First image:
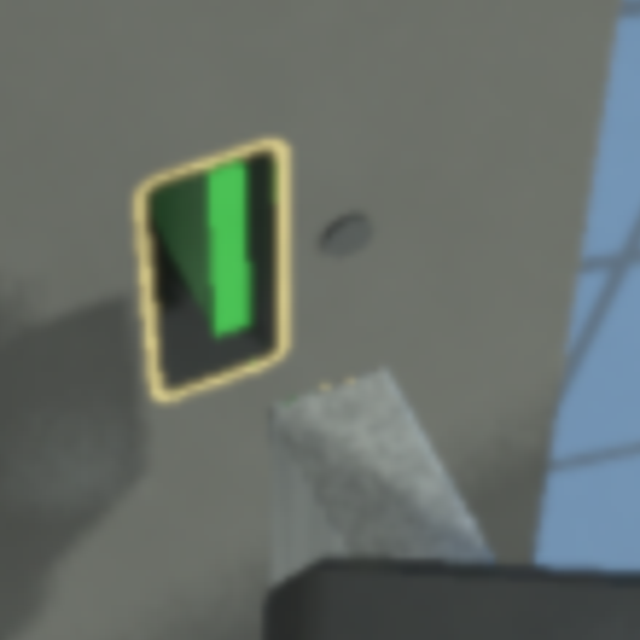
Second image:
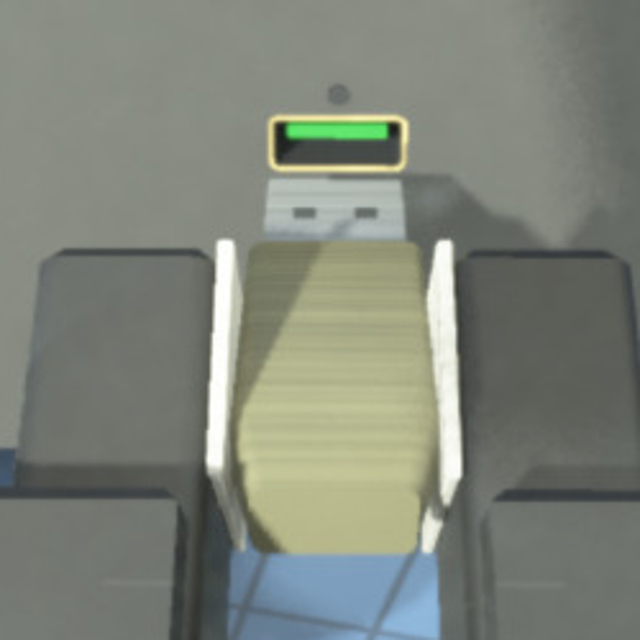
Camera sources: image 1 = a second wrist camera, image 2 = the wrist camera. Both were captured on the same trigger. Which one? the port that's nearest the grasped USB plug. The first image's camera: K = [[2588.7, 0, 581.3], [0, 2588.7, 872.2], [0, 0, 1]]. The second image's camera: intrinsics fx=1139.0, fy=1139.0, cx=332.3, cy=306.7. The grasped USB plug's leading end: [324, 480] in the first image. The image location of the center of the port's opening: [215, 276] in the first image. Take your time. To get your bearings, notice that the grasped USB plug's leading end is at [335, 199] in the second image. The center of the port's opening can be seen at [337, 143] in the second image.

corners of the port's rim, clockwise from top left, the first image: [142, 186], [277, 142], [279, 354], [160, 396]
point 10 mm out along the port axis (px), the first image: [327, 482]
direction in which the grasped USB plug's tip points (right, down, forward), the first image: [-0.45, -0.83, 0.33]
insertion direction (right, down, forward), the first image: [-0.45, -0.83, 0.33]
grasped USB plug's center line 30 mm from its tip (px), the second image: [334, 429]
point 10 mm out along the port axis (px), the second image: [337, 198]
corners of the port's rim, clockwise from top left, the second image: [271, 119], [403, 120], [401, 166], [273, 166]
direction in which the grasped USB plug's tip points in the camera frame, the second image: [0.00, -0.61, 0.79]
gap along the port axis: 10.0 mm
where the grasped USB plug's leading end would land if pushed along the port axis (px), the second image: [335, 144]
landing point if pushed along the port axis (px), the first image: [212, 274]

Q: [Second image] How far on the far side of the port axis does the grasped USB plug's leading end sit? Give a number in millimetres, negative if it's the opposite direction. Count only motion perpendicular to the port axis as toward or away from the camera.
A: +0.1
